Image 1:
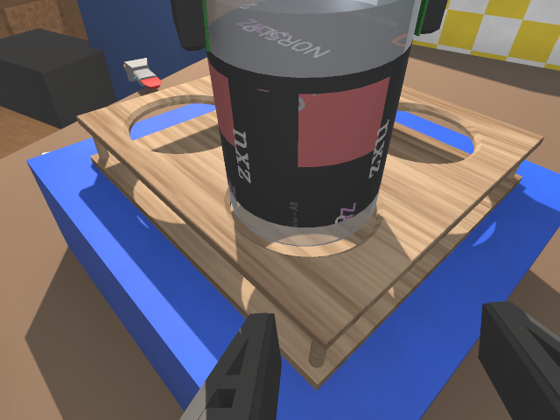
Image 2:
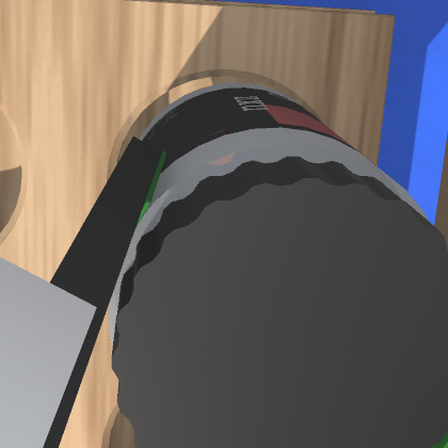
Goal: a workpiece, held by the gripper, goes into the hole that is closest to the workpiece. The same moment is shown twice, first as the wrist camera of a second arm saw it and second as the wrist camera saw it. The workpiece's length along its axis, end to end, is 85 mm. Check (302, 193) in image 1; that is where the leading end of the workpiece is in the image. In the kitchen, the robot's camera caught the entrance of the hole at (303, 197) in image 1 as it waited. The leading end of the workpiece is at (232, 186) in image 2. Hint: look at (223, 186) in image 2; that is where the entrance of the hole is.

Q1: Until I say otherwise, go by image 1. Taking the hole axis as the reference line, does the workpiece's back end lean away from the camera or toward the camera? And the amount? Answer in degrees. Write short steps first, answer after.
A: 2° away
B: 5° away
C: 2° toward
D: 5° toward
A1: Leading end at (302, 193)
50 mm back along its center line: (306, 61)
If it were straight, that would be at (314, 56)
The difference has a component of 5.4 px toward the camera
At about 1.27 px/mm, that's 5.4 / 1.27 = 4.3 mm
Its back end leans asin(4.3 / 50) = 5° that way, so its leading end points away from the camera
Answer: D
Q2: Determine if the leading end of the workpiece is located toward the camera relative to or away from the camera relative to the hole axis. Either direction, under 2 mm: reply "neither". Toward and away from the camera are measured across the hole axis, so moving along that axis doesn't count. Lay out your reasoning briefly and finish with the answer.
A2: Image 1: leading end at (302, 193), hole at (303, 197)
Image 2: leading end at (232, 186), hole at (223, 186)
Let g be the gap along the axis, d the offset away from image 1's camera, and s the offset to the right in image 1
s ≈ -0.5 mm
In image 1 it looks 1.6 mm out along the axis: 0.77 g + 0.63 d = 1.6
In image 2 it looks 2.3 mm across the axis (right is positive): -0.8 d - 0.6 s = 2.3
Solving: g = 4.1 mm, d = -2.5 mm
Answer: Toward
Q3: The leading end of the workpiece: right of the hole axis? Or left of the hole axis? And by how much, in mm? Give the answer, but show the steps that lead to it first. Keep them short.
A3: Leading end at (302, 193), hole at (303, 197)
Gap along the axis ≈ 4.1 mm
Pushed straight in, it lands at (301, 202)
Its miss has a component of 1.4 px left
Scale that way ≈ 2.64 px/mm
Offset = 1.4 / 2.64 = 0.5 mm
Answer: Left, 0.5 mm
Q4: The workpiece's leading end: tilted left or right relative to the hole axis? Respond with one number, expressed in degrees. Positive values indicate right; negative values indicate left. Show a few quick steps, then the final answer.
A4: Leading end at (302, 193)
50 mm back along its center line: (306, 61)
If it were straight, that would be at (314, 56)
The difference has a component of 8.0 px left
At about 3.59 px/mm, that's 8.0 / 3.59 = 2.2 mm
Its back end leans asin(2.2 / 50) = 3° that way, so its leading end points right
Answer: 3
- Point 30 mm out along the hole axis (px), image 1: (310, 127)
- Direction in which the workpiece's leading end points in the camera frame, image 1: [0.03, 0.70, 0.71]
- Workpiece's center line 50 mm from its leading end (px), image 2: (262, 260)
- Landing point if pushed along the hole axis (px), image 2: (232, 182)
